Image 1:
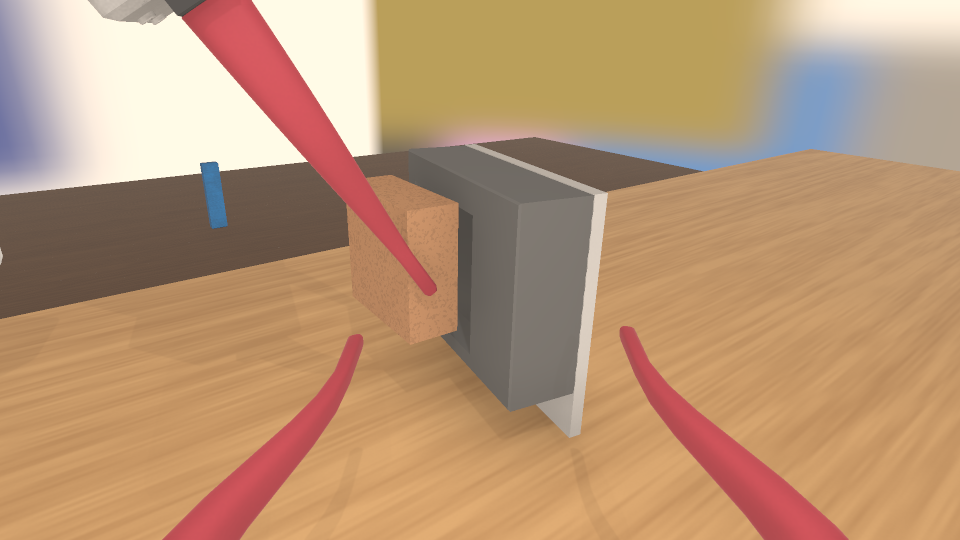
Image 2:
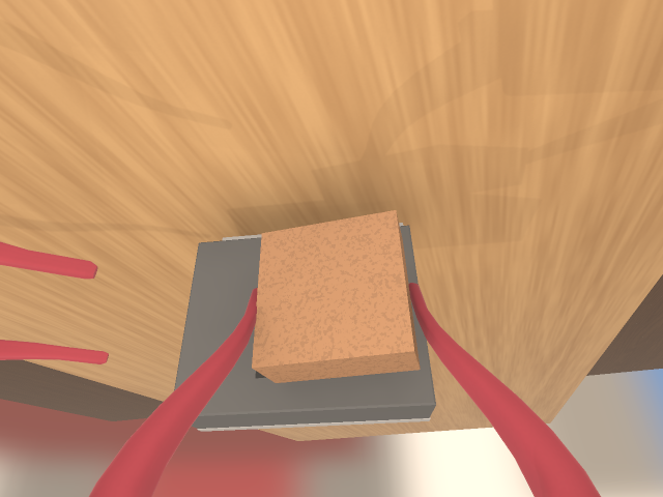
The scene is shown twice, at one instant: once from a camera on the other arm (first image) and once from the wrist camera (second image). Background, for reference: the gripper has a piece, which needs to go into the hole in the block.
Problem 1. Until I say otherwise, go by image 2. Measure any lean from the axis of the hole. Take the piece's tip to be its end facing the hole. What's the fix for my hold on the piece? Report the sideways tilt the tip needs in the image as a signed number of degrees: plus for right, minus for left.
-8°

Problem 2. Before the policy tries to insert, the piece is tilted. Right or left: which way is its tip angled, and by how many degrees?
Right, 8 degrees

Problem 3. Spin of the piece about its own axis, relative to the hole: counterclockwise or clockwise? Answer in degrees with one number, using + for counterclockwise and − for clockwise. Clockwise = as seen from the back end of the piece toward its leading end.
0

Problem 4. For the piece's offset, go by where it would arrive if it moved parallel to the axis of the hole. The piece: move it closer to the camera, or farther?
Farther
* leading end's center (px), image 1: (423, 249)
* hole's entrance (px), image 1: (441, 263)
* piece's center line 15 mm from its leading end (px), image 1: (390, 256)
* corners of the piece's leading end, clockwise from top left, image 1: (391, 174), (458, 202), (457, 330), (395, 286)
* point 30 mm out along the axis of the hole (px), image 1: (370, 274)
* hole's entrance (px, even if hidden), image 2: (328, 303)
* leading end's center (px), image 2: (342, 308)
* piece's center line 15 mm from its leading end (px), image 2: (332, 291)
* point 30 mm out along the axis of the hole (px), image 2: (318, 268)
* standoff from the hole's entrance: 5.6 mm
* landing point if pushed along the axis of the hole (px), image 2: (343, 313)
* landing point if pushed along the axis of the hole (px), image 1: (435, 247)
